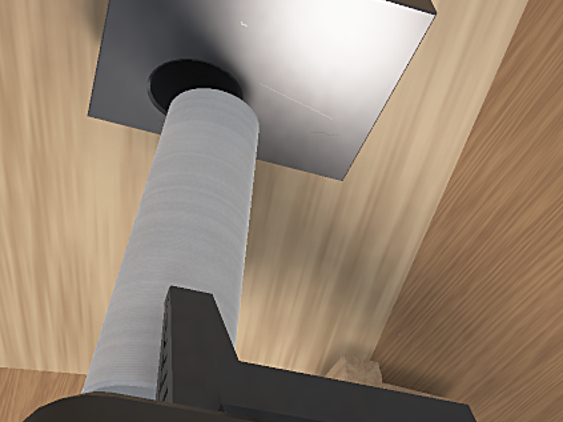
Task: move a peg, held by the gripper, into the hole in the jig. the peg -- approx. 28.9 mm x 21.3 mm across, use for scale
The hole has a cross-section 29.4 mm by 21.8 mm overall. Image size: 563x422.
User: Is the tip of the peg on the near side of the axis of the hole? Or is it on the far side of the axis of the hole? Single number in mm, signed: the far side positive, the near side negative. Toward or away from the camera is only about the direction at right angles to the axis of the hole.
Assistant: 3
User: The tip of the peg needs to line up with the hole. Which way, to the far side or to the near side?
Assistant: near side
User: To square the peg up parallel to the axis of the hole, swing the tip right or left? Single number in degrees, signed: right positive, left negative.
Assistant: -4.9
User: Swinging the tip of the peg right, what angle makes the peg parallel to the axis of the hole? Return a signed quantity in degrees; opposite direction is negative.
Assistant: -4.9
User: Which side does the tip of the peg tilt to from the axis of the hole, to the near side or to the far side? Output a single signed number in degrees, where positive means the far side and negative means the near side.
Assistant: 1.8
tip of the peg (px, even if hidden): (213, 119)
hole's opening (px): (194, 93)
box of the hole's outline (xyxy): [149, 61, 239, 123]
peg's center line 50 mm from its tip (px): (193, 219)
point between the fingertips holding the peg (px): (170, 346)
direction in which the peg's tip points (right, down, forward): [0.15, -0.68, 0.72]
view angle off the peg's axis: 31.1°
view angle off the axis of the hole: 30.7°
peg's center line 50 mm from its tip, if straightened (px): (209, 225)
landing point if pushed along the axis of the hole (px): (214, 102)
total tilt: 5.2°
